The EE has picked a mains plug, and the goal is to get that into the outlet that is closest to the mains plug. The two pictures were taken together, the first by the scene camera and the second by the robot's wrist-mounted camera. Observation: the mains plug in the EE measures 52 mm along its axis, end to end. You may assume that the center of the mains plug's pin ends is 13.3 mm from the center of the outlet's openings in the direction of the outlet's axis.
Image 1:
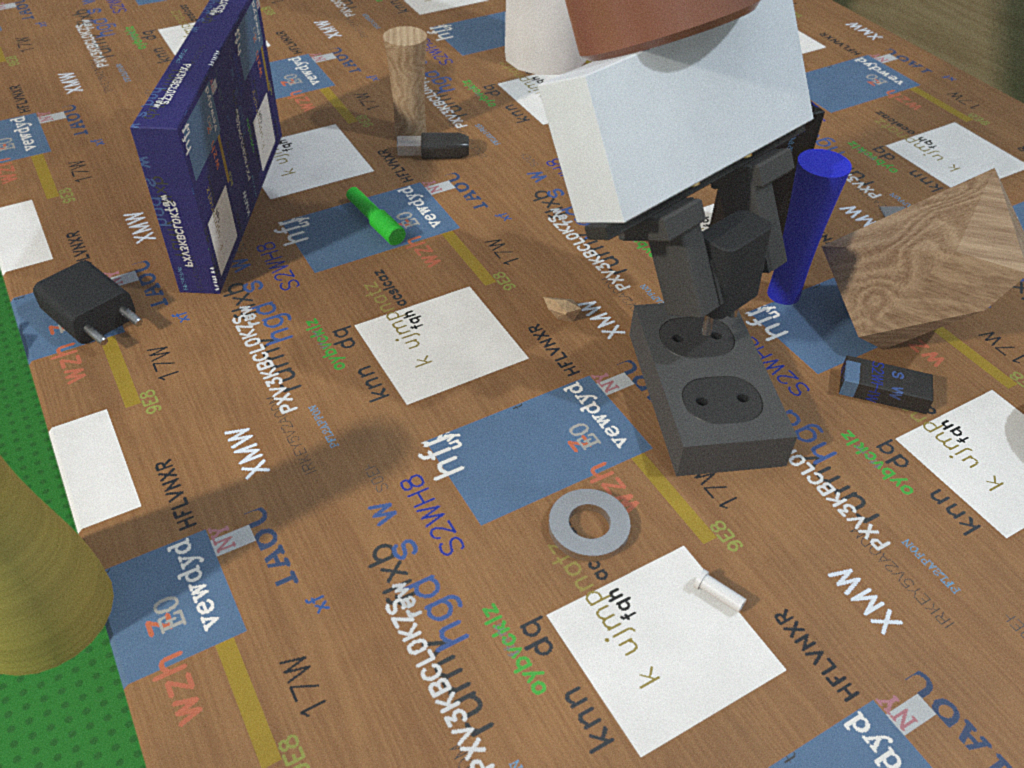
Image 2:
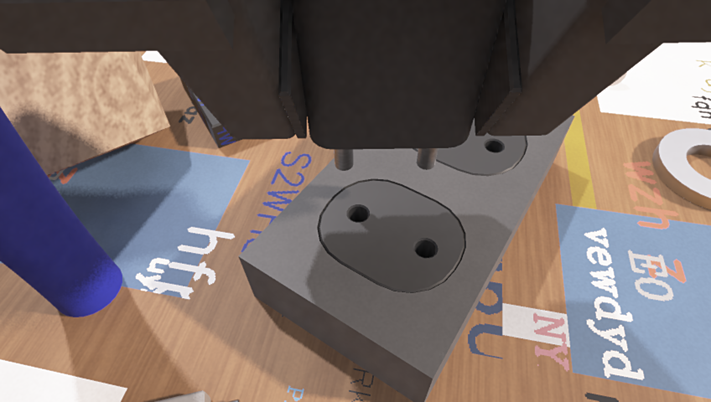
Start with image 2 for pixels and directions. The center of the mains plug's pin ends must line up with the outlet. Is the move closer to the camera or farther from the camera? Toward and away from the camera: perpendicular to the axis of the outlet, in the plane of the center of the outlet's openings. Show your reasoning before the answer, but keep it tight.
Image 2: bottom at (384, 164), outlet at (390, 230)
Image 1: bottom at (719, 324), outlet at (696, 336)
Let g be the gap along the axis, d the offset away from image 2's camera, and s the offset to the right in image 2
s ≈ -2.4 mm
In image 2 it looks 15.2 mm out along the axis: 0.59 g + 0.81 d + 0.02 s = 15.2
In image 1 it looks 7.7 mm out along the axis: 0.75 g - 0.4 d - 0.52 s = 7.7
Solving: g = 13.4 mm, d = 9.0 mm
Answer: Closer
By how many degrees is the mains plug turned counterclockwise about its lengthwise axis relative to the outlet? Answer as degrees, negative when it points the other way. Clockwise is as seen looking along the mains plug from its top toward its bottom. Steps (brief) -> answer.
Across its bottom, its midline runs from (335, 165) to (434, 163)
Matched to the outlet, that would run from (343, 144) to (428, 185)
So it's rolled about 34° counterclockwise
Answer: 34
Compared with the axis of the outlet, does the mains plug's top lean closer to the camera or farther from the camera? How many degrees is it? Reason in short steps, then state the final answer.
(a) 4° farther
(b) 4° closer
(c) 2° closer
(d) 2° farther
Bottom at (384, 164)
30 mm back along its center line: (391, 55)
If it were straight, that would be at (390, 49)
The difference has a component of 6.3 px closer to the camera
At about 3.1 px/mm, that's 6.3 / 3.1 = 2.0 mm
Its top leans asin(2.0 / 30) = 4° that way, so its bottom points farther from the camera
Answer: b
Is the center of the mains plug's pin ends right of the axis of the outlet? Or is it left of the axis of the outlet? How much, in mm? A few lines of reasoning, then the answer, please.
Bottom at (384, 164), outlet at (390, 230)
Gap along the axis ≈ 13.3 mm
Pushed straight in, it lands at (382, 200)
Its miss has a component of 9.8 px left
Scale that way ≈ 4.01 px/mm
Offset = 9.8 / 4.01 = 2.4 mm
Answer: 2.4 mm left
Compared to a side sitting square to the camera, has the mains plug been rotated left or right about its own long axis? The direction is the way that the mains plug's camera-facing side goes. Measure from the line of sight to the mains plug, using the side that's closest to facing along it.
Right
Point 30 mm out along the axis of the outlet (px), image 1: (708, 288)
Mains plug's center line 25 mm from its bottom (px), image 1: (727, 281)
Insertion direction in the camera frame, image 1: [-0.03, 0.70, 0.71]
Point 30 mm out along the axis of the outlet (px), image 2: (398, 138)
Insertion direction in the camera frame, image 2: [0.01, 0.64, 0.77]
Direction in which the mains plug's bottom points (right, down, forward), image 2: [0.01, 0.58, 0.81]
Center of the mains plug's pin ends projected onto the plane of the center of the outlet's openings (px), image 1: (714, 345)
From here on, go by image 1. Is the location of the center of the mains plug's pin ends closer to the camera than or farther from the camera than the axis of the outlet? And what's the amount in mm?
3.5 mm closer
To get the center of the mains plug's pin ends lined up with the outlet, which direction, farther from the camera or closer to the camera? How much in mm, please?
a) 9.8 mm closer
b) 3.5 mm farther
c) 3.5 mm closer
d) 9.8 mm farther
b
